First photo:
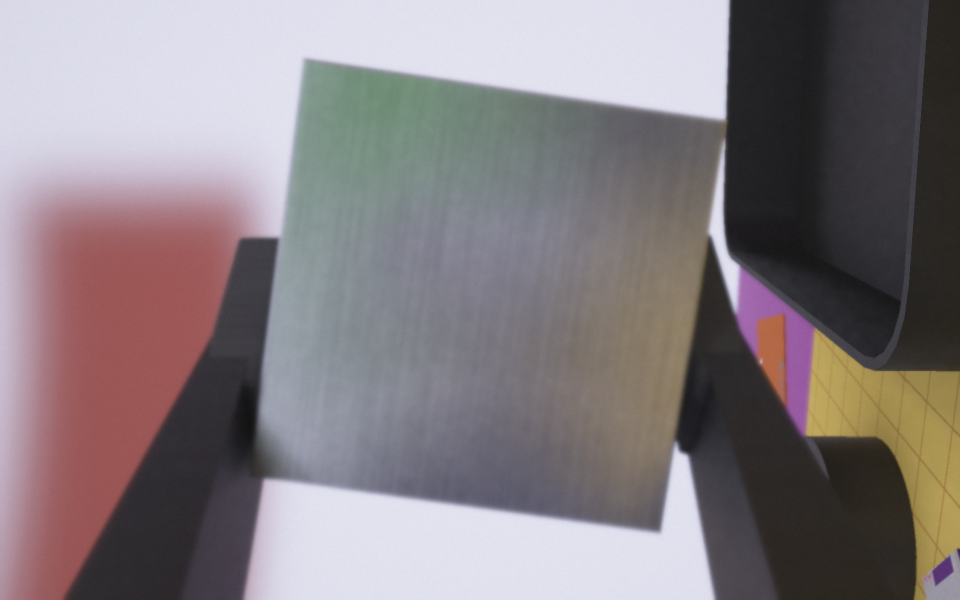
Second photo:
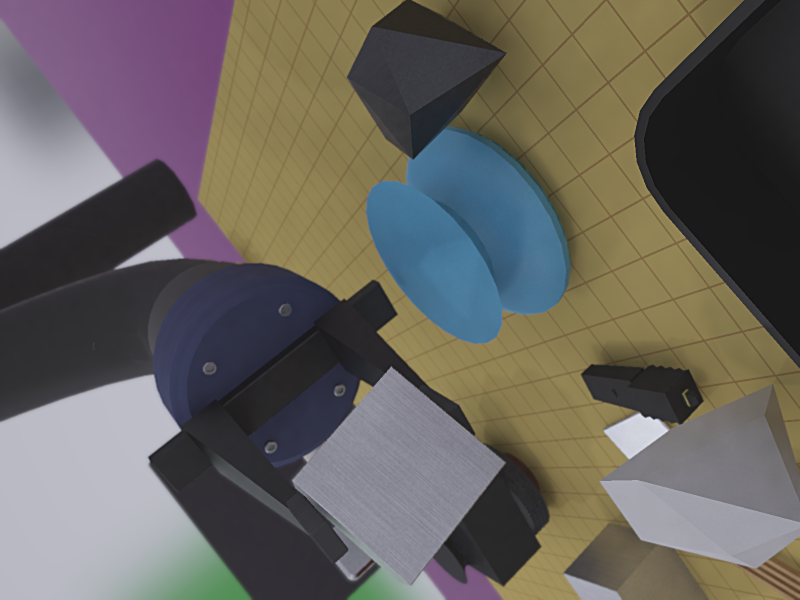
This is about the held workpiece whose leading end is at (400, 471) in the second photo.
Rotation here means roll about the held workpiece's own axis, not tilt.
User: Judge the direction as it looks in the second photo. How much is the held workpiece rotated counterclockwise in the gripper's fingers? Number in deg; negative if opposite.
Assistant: 9
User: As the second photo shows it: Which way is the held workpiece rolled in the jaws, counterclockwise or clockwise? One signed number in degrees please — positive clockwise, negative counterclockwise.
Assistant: -9
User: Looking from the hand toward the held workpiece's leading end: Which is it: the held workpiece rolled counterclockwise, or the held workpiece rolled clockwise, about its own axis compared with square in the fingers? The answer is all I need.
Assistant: Clockwise
